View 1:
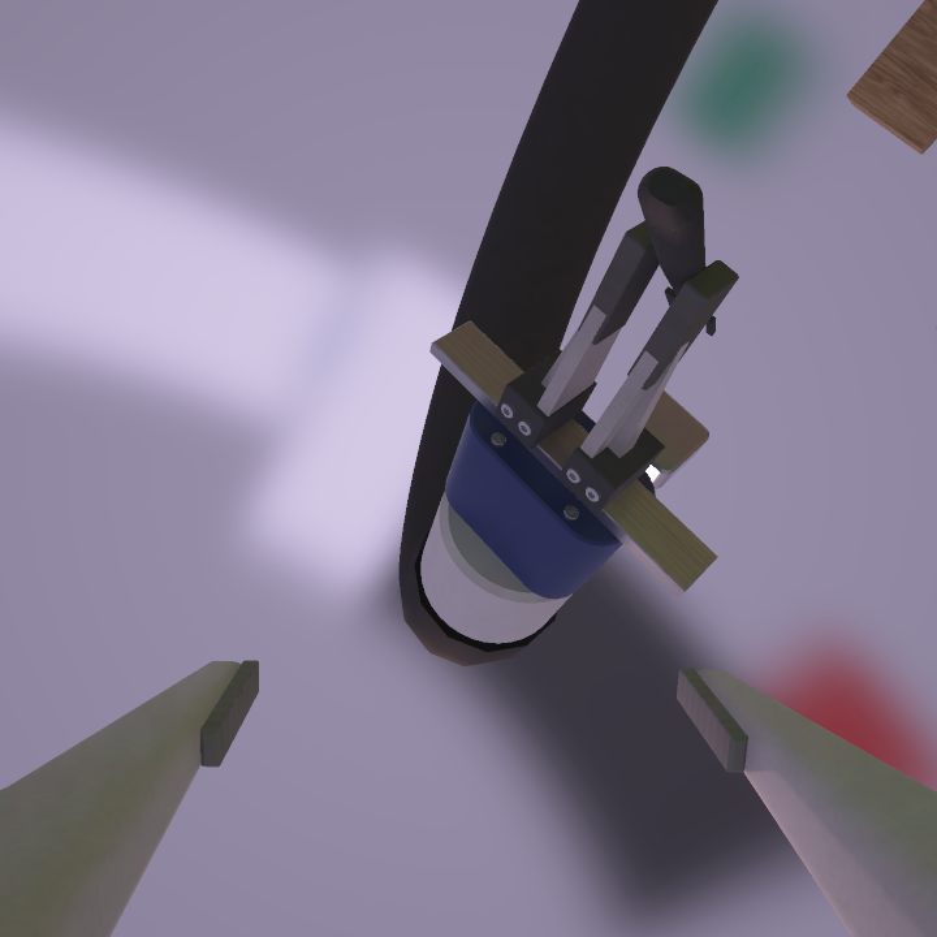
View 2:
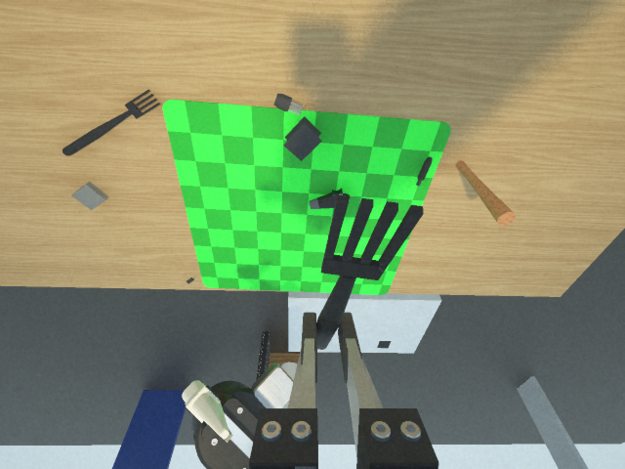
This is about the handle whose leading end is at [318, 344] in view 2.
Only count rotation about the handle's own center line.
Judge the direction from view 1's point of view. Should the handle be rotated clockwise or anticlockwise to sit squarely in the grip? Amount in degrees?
7° clockwise
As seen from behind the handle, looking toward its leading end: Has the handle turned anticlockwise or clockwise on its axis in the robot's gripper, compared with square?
Clockwise
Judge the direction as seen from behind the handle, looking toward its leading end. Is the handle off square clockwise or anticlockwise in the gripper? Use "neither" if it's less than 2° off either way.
Clockwise
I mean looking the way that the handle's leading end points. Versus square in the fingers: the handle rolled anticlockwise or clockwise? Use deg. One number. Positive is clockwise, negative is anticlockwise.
7
